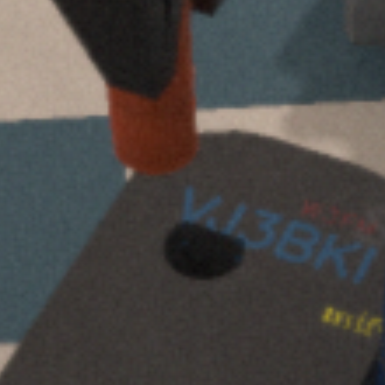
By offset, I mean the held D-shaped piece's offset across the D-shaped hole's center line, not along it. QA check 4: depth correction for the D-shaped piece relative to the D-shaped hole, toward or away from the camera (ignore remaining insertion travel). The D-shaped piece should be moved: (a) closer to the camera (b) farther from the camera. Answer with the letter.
a
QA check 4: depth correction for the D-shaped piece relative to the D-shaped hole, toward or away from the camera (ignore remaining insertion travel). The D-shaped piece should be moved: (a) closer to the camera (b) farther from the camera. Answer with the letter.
a
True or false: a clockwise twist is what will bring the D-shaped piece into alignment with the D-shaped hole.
True
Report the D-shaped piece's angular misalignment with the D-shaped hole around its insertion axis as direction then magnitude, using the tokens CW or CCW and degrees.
CCW 24
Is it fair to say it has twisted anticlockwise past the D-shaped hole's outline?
Yes
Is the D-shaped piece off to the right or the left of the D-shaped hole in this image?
The left
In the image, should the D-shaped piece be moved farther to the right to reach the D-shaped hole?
Yes
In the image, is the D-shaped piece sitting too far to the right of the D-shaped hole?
No
